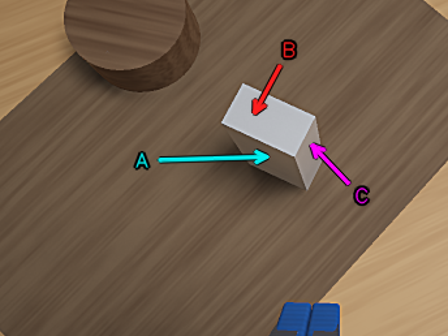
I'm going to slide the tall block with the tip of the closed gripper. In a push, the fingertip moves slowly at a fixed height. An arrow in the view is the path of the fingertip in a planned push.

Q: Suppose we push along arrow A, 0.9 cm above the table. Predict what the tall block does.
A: It slides along with almost no turn.
